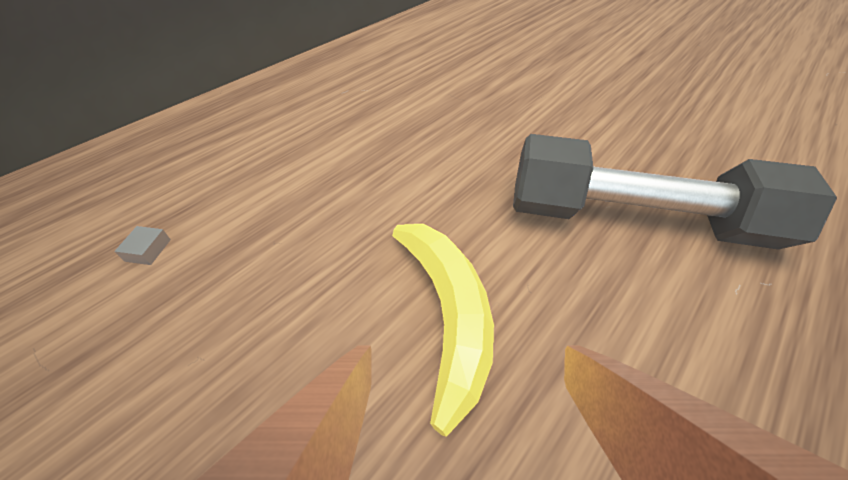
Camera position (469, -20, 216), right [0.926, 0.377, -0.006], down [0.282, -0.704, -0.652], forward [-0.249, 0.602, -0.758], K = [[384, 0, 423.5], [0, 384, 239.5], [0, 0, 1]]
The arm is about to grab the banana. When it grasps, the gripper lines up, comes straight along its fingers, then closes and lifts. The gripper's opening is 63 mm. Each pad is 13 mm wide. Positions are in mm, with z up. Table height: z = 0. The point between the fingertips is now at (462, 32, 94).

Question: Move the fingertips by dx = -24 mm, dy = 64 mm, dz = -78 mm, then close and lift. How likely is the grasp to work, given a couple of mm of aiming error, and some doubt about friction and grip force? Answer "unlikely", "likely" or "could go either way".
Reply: could go either way

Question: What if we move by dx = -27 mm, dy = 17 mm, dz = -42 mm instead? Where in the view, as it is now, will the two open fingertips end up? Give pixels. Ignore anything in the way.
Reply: (345, 347) and (483, 347)

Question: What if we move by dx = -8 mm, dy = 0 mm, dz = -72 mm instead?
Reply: (372, 419) and (505, 419)
